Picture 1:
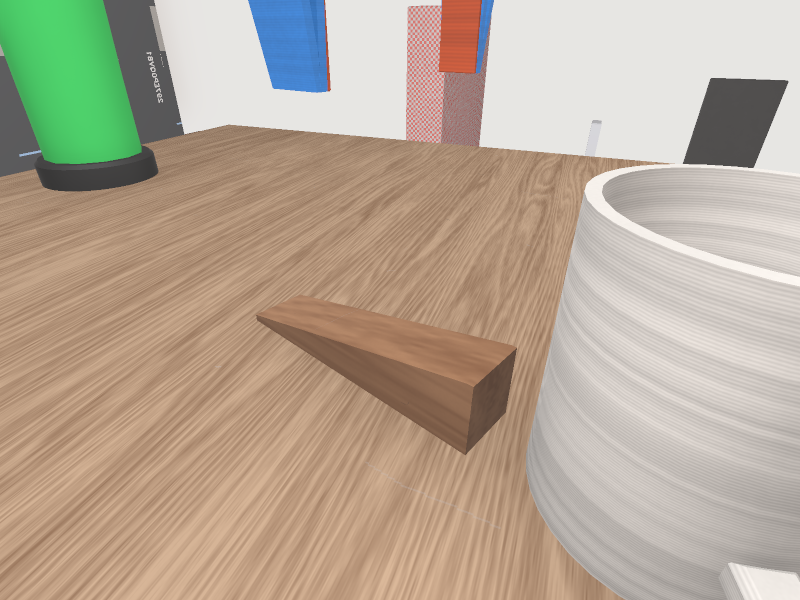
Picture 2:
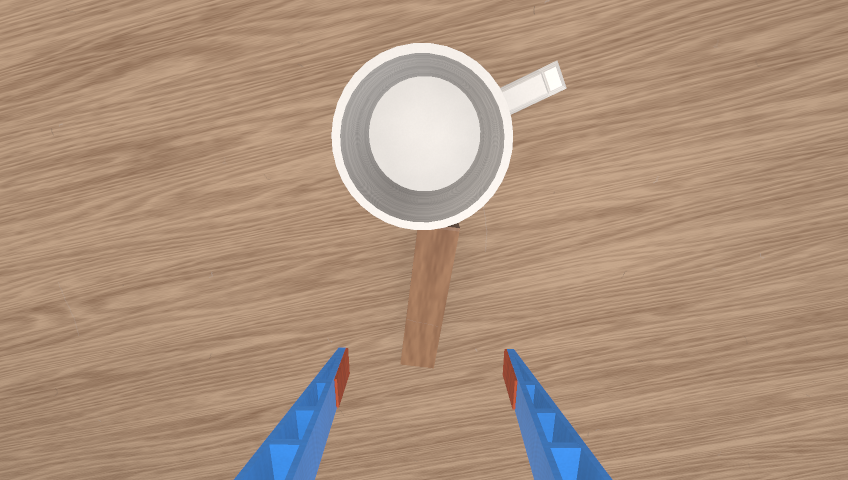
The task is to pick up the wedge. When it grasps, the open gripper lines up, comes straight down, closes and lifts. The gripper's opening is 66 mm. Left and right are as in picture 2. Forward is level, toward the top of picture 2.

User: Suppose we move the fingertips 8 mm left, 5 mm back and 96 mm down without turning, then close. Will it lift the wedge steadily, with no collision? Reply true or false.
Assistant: true

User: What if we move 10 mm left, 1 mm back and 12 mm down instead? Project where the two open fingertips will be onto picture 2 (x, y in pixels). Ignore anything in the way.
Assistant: (331, 346) and (476, 347)

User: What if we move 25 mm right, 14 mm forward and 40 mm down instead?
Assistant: (411, 291) and (540, 292)

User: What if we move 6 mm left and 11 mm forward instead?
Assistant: (333, 338) and (490, 340)

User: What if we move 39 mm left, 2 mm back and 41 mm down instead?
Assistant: (291, 317) and (415, 317)
